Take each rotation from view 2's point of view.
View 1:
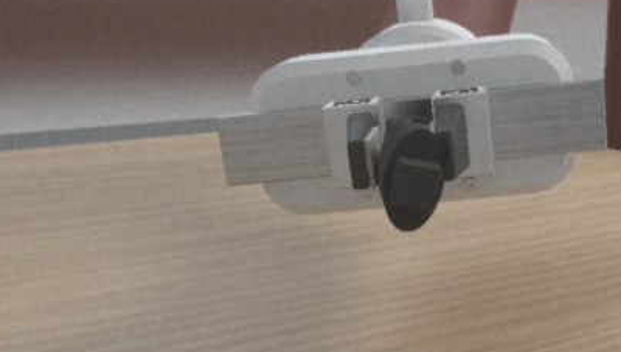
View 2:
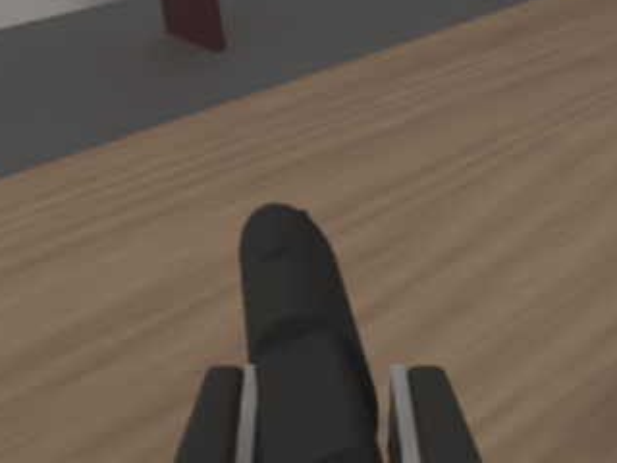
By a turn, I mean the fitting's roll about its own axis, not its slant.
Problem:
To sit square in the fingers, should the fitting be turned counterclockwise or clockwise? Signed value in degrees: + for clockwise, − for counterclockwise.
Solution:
+18
